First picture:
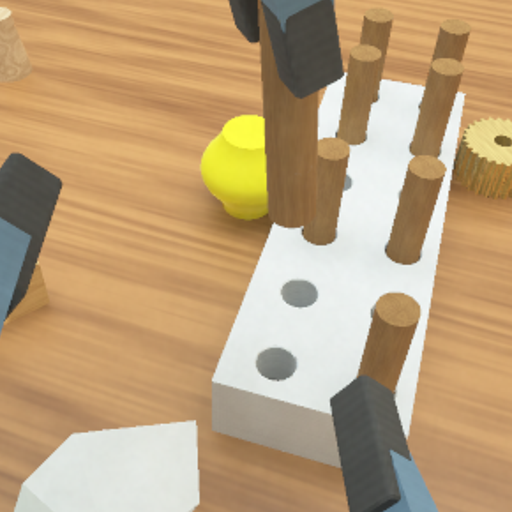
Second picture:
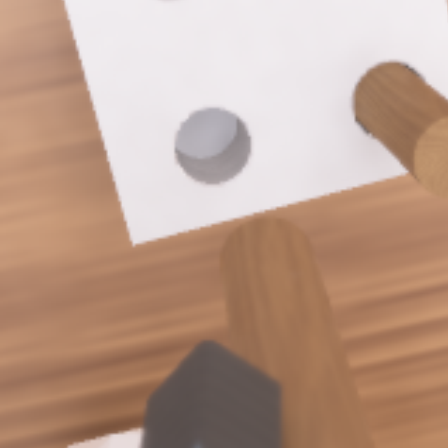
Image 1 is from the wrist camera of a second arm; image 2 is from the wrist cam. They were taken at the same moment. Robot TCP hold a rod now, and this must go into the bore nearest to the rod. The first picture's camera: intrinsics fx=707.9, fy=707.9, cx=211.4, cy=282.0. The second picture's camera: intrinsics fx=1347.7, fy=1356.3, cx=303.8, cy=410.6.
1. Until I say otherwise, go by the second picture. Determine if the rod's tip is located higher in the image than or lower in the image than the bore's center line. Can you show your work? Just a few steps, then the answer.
Tip at (267, 262), bore at (213, 147)
Gap along the axis ≈ 66.0 mm
Pushed straight in, it lands at (209, 141)
Its miss has a component of 5.3 px toward the top of the picture
Scale that way ≈ 5.79 px/mm
Offset = 5.3 / 5.79 = 0.9 mm
Answer: higher
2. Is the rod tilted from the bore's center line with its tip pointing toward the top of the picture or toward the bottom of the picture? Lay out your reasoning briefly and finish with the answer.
Tip at (267, 262)
30 mm back along its center line: (291, 368)
If it were straight, that would be at (308, 349)
The difference has a component of 18.0 px toward the bottom of the picture
At about 8.56 px/mm, that's 18.0 / 8.56 = 2.1 mm
Its tail end leans asin(2.1 / 30) = 4° that way, so its tip points toward the top of the picture
Answer: up
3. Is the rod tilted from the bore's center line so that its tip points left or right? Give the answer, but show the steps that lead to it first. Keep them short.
Tip at (267, 262)
30 mm back along its center line: (291, 368)
If it were straight, that would be at (308, 349)
The difference has a component of 17.5 px left
At about 9.08 px/mm, that's 17.5 / 9.08 = 1.9 mm
Its tail end leans asin(1.9 / 30) = 4° that way, so its tip points right
Answer: right
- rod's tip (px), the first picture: (292, 211)
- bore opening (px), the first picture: (276, 363)
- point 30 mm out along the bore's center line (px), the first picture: (282, 304)
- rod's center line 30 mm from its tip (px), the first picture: (290, 115)
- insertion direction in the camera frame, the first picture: [0.00, 0.66, 0.75]
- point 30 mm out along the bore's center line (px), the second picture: (236, 193)
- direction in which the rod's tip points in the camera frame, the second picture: [-0.11, -0.48, 0.87]
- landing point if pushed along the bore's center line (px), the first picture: (275, 360)
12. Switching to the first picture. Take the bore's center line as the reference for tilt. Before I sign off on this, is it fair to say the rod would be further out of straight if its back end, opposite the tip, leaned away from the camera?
No
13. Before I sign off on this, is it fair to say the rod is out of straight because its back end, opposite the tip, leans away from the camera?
No
